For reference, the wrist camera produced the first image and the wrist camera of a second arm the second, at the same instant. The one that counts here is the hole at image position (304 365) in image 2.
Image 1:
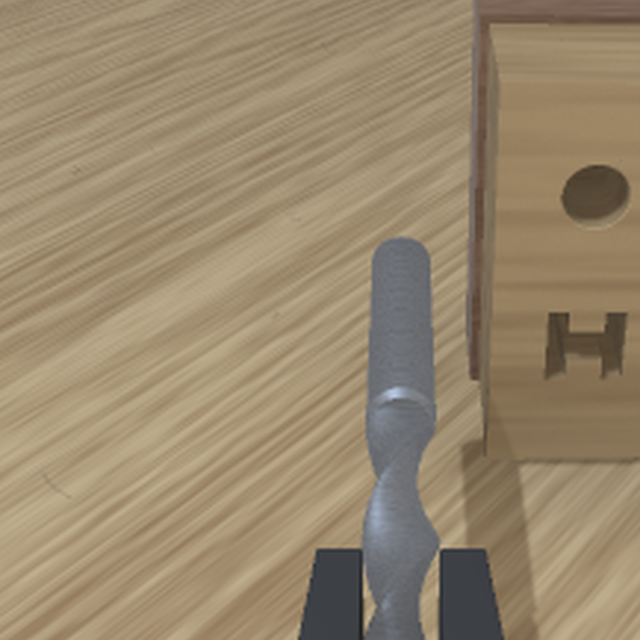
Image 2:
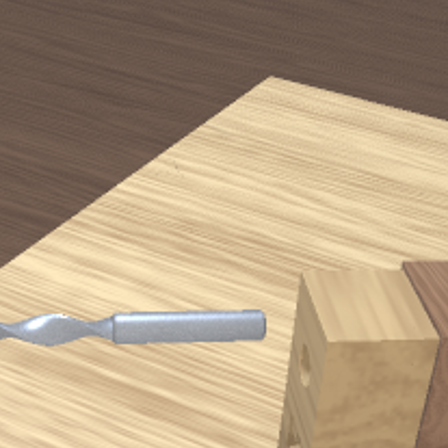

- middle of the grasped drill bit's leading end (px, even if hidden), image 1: [401, 259]
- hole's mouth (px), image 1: [596, 197]
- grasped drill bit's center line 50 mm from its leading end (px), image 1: [401, 419]
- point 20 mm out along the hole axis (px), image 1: [611, 249]
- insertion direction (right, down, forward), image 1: [0.00, -0.47, 0.88]
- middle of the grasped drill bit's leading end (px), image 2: [263, 325]
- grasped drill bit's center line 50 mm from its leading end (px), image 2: [112, 328]
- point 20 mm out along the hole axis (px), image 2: [239, 367]
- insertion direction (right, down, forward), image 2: [0.99, -0.02, 0.16]
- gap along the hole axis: 5.6 mm
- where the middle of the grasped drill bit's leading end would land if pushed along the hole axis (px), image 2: [280, 324]
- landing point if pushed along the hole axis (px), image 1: [401, 245]
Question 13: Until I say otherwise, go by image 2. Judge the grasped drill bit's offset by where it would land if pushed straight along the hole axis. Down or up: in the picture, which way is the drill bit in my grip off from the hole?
up
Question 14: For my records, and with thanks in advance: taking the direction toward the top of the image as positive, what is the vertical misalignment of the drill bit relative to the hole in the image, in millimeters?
+13.0 mm
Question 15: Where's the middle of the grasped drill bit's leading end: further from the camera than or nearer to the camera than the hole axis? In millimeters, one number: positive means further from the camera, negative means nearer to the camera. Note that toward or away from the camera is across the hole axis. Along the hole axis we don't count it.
34.2
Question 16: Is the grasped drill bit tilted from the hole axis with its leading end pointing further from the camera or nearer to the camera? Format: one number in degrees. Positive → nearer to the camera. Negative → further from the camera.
0
